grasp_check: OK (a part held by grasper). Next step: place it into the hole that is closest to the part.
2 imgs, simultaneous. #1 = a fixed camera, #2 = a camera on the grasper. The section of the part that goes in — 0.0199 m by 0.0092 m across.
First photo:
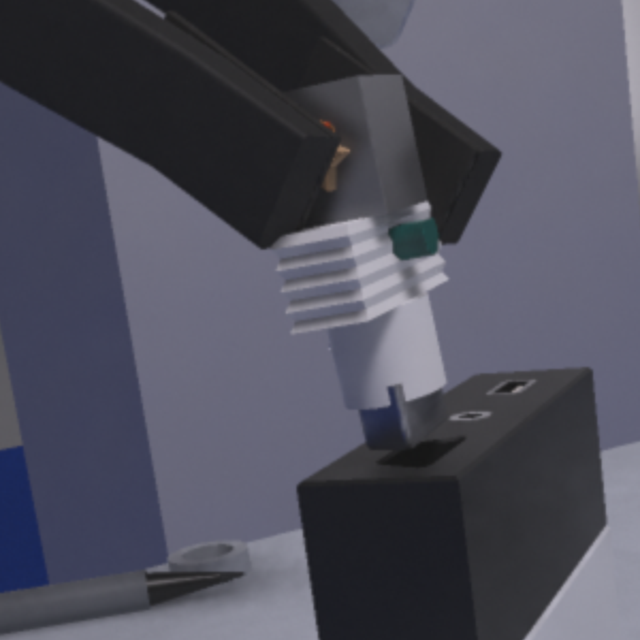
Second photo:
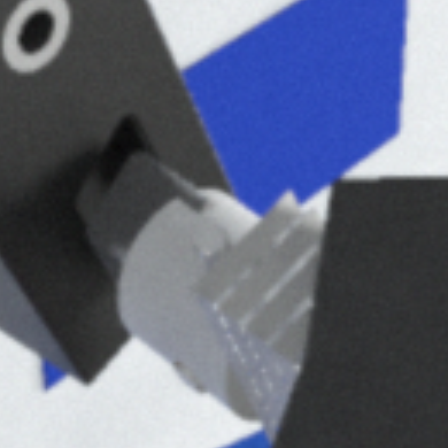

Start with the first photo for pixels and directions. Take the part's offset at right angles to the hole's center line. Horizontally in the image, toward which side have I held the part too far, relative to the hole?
The left.
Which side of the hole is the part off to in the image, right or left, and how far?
Left, 1.9 mm
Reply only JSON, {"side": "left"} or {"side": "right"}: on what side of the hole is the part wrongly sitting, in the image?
{"side": "left"}
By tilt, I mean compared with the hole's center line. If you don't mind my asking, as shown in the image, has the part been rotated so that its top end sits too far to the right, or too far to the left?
Its top end sits 5° too far to the left.
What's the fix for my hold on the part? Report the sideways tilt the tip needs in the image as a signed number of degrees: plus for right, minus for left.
-5°
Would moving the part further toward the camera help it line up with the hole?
Yes
